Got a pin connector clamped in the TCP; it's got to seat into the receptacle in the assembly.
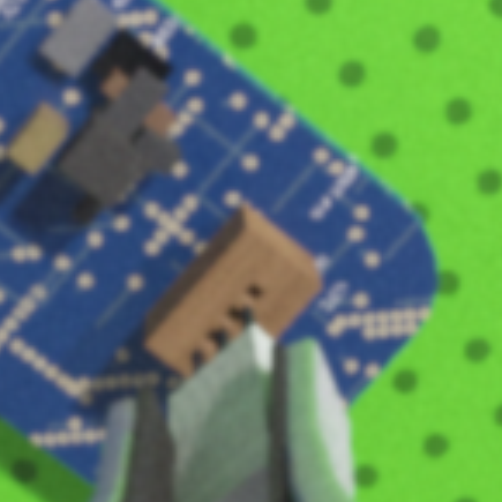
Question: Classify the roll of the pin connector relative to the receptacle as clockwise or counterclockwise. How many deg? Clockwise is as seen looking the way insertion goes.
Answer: clockwise, 5°
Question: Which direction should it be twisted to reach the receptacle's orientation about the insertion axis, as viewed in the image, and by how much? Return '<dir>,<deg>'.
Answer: counterclockwise,5
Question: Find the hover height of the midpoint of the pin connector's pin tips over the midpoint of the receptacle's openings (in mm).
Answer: 19 mm
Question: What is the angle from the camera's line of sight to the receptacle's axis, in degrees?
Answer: 20°
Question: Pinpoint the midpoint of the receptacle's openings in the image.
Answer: (233, 316)
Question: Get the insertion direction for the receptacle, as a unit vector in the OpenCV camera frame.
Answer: [0.00, -0.31, 0.95]
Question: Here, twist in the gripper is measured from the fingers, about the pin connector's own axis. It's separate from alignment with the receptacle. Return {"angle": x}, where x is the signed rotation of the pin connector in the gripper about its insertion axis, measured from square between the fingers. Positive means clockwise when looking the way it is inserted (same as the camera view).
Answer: {"angle": -23}
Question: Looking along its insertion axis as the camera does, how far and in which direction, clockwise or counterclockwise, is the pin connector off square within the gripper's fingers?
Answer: It's 23° counterclockwise off square in the fingers.
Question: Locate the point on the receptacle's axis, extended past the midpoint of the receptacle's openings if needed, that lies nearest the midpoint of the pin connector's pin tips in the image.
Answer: (242, 378)
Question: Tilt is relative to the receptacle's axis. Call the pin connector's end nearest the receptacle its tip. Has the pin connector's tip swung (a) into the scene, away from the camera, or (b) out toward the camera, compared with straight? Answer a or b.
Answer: b
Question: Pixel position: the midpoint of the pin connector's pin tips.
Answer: (222, 331)
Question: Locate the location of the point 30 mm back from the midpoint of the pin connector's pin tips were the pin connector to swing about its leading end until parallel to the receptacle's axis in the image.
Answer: (236, 449)
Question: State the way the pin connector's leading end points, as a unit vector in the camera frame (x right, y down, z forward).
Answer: [-0.01, -0.42, 0.91]
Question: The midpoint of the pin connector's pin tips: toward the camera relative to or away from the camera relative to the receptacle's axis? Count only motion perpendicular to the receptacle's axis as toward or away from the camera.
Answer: toward
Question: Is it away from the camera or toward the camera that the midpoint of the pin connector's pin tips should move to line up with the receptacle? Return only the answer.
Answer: away
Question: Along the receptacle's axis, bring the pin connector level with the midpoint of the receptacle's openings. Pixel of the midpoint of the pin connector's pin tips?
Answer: (214, 273)
